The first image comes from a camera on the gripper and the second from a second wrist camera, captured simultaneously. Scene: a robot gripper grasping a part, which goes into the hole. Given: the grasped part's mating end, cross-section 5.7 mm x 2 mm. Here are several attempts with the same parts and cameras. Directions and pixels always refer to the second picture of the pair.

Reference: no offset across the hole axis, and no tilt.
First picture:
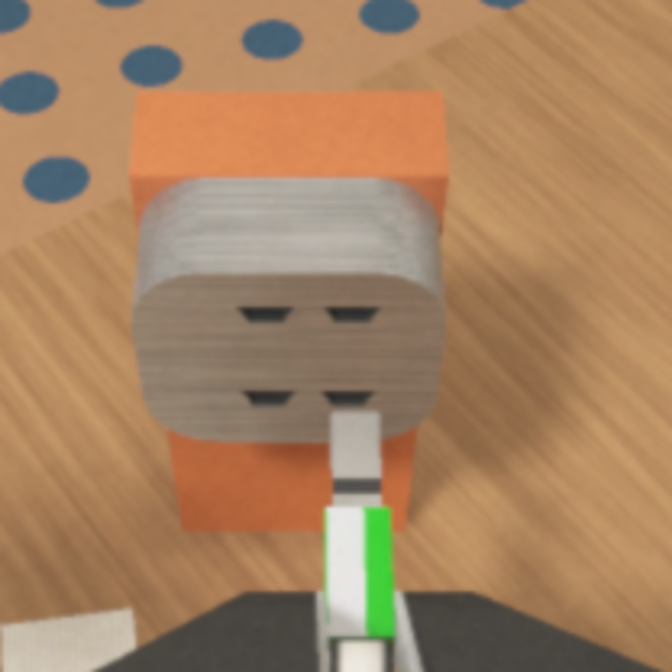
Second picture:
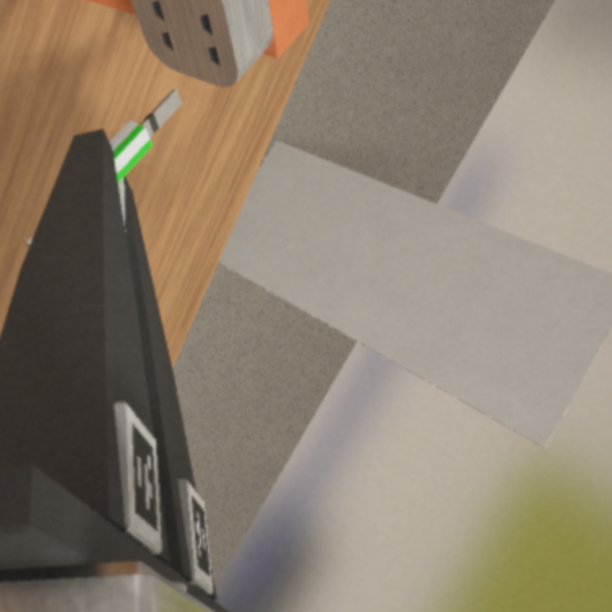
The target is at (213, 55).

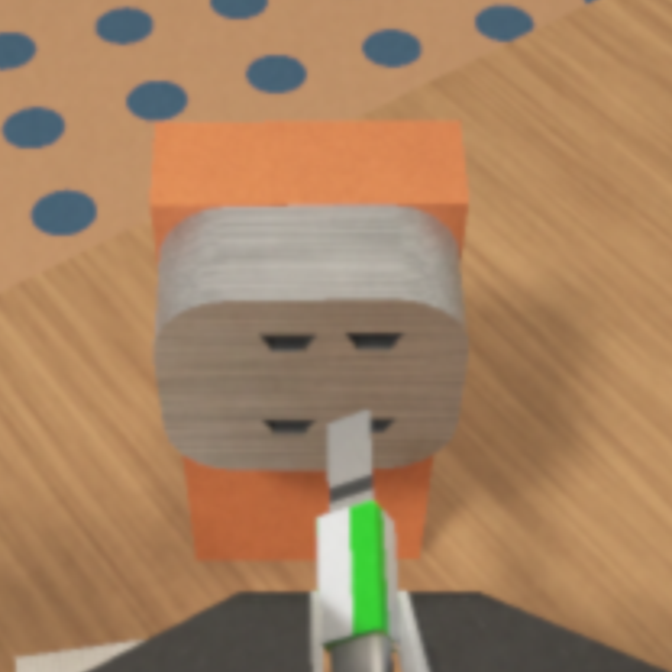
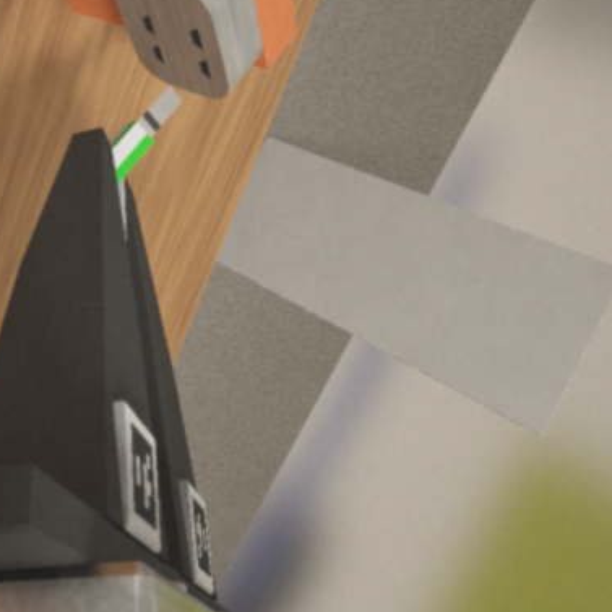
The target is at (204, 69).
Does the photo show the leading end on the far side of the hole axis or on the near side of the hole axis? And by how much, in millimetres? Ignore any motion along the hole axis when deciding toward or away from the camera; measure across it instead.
near side, 2.9 mm

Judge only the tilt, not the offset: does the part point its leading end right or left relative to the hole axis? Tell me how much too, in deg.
0 degrees
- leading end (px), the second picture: (174, 93)
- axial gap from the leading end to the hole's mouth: 13.2 mm

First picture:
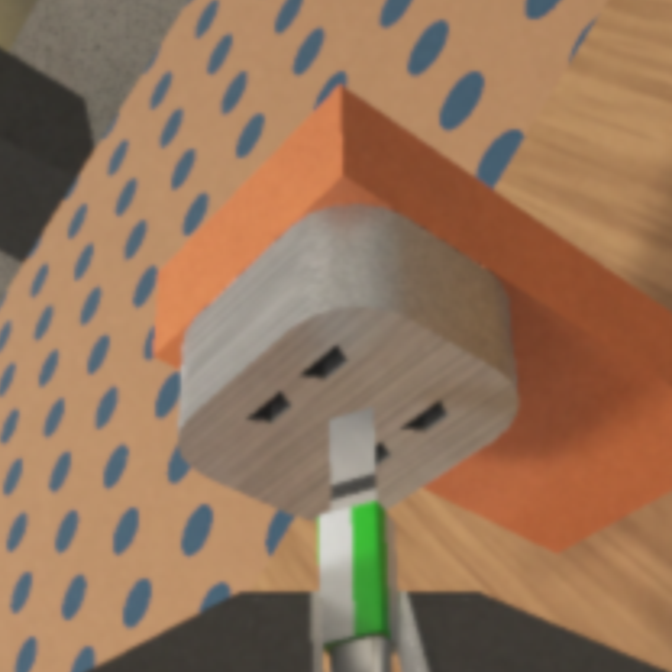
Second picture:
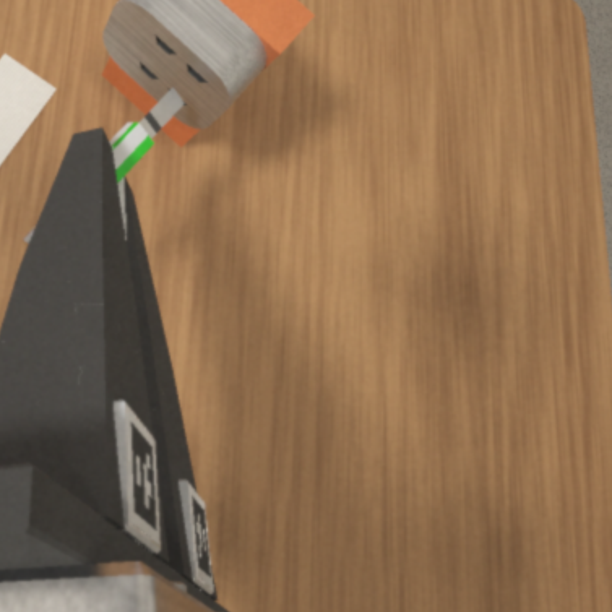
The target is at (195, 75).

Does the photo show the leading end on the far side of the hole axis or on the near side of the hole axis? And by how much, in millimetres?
far side, 4.4 mm

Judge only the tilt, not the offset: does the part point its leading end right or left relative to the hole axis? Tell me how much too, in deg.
0 degrees
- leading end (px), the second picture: (176, 95)
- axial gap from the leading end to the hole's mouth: 5.7 mm

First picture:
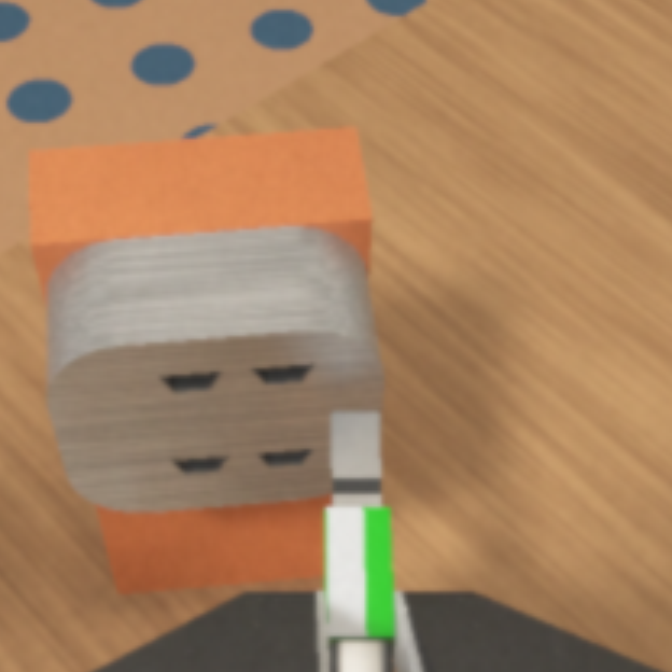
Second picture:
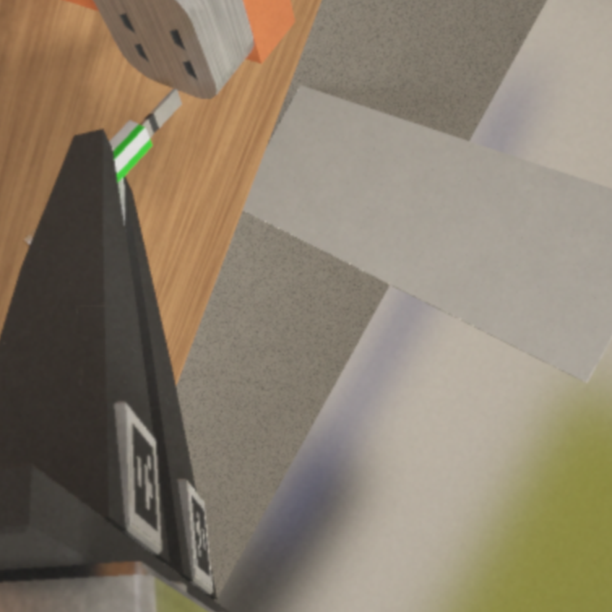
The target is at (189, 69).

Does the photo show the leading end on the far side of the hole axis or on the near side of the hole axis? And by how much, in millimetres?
far side, 9.3 mm

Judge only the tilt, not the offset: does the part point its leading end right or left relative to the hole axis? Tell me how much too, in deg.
right, 4 degrees
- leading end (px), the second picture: (176, 95)
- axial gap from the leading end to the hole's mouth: 3.7 mm
